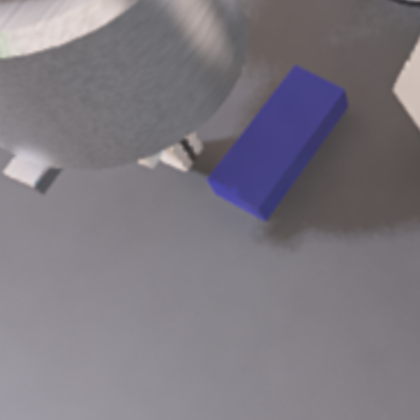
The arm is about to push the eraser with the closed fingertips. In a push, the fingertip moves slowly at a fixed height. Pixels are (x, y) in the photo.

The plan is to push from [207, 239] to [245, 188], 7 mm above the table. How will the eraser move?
It slides along with almost no turn.
